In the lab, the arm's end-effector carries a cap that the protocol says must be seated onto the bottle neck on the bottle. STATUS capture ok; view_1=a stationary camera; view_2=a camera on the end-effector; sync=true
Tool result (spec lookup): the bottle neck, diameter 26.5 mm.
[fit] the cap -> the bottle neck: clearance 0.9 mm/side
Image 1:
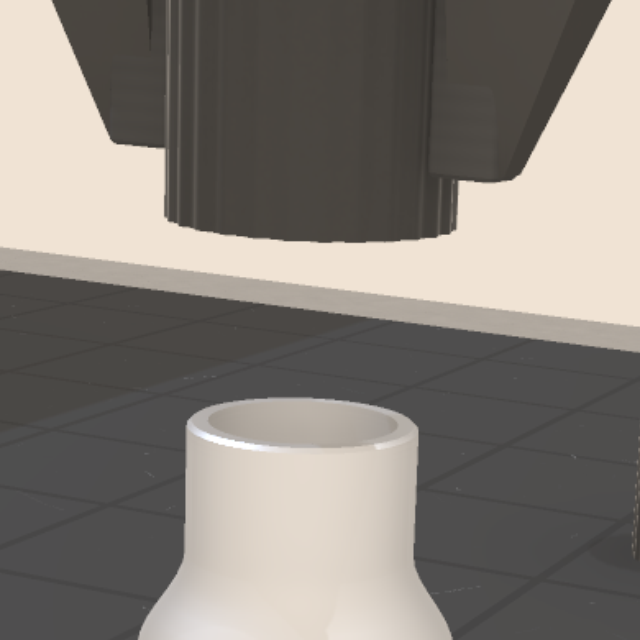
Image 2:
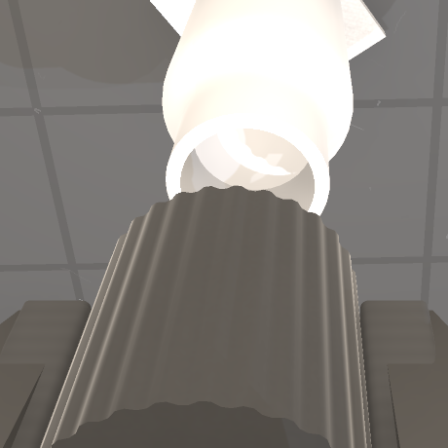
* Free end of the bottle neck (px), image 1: (303, 421)
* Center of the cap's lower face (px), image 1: (312, 221)
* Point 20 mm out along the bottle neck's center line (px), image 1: (308, 249)
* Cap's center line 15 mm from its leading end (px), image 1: (315, 86)
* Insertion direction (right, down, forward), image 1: [-0.06, 0.97, 0.23]
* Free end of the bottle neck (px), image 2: (247, 186)
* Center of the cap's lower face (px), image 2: (232, 288)
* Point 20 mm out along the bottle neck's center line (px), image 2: (236, 270)
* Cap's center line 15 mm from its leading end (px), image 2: (220, 380)
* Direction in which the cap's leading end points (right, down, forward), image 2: [0.00, -0.45, 0.89]
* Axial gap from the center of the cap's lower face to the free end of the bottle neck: 23.2 mm
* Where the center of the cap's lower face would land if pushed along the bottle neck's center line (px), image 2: (246, 187)
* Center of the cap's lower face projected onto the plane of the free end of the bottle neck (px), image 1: (306, 421)
